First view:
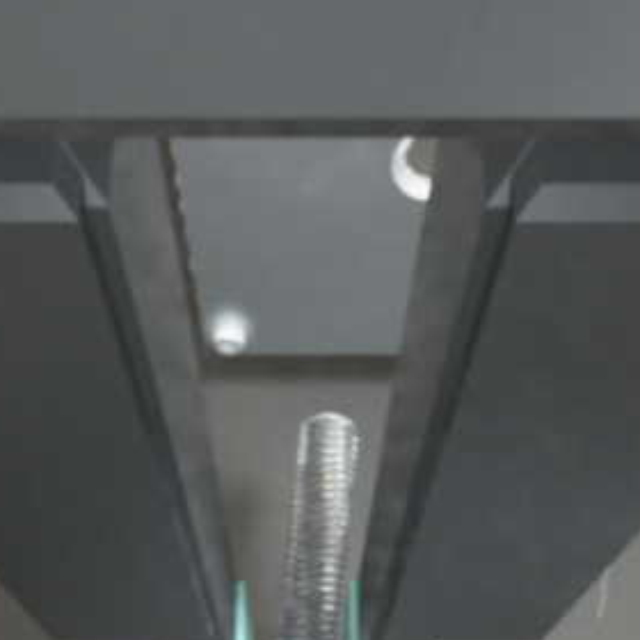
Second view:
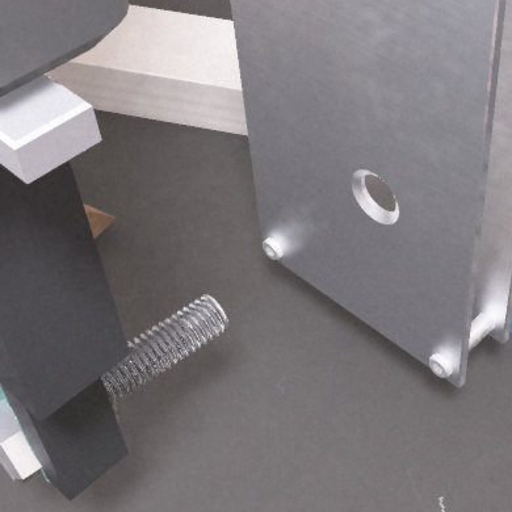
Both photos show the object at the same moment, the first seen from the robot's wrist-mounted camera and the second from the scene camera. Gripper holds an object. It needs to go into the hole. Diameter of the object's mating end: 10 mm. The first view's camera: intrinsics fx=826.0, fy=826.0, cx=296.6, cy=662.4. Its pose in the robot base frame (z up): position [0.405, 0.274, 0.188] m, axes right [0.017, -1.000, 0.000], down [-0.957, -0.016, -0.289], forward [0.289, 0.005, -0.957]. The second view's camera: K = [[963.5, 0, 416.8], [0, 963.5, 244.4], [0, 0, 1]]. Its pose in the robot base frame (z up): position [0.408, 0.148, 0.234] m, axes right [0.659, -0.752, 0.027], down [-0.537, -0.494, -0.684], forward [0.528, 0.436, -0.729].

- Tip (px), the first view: (329, 429)
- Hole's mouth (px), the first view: (436, 162)
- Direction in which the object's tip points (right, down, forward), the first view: [0.11, -0.95, 0.28]
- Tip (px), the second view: (216, 311)
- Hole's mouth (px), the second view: (374, 197)
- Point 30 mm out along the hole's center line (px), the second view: (277, 272)
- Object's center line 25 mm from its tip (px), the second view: (120, 373)
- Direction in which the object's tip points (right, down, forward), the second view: [0.72, -0.49, 0.48]
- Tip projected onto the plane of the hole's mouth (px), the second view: (324, 228)
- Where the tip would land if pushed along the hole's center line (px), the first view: (327, 263)
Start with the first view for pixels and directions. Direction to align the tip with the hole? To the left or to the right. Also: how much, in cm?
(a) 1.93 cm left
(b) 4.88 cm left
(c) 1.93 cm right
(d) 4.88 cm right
c
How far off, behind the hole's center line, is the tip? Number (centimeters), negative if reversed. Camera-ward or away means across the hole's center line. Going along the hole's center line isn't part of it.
+1.93
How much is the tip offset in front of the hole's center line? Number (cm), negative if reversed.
-1.93
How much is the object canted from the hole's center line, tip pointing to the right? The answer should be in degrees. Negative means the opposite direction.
+6
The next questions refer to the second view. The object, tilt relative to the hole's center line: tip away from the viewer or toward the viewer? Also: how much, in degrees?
4 degrees toward
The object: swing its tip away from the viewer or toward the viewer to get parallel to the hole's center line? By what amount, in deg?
4 degrees away
